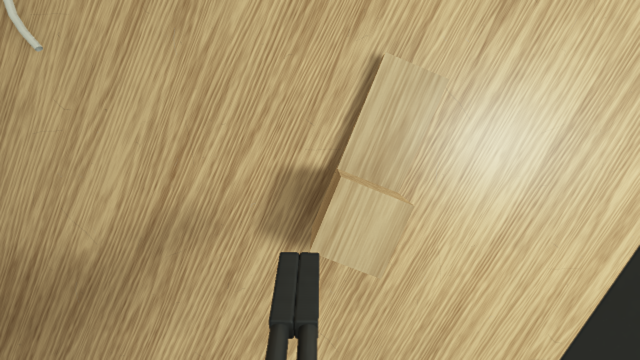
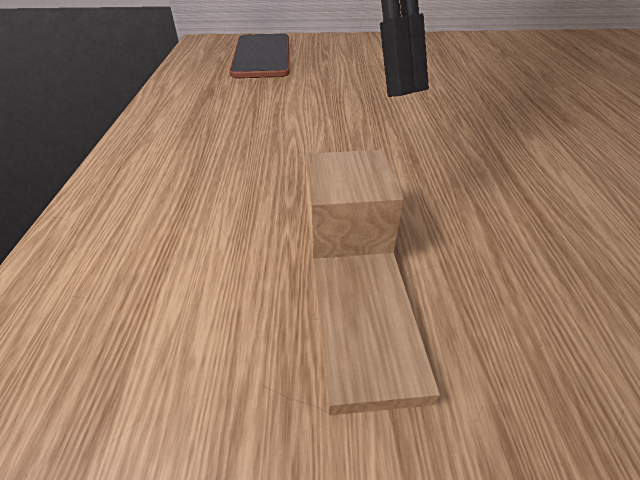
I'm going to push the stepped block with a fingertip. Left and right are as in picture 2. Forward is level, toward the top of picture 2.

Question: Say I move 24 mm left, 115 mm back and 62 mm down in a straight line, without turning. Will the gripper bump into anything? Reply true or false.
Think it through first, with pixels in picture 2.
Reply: Path of the gripper's tip: (408, 93) to (375, 337)
Height above the table: 93 mm to 31 mm
Nothing is in the way.
Answer: false
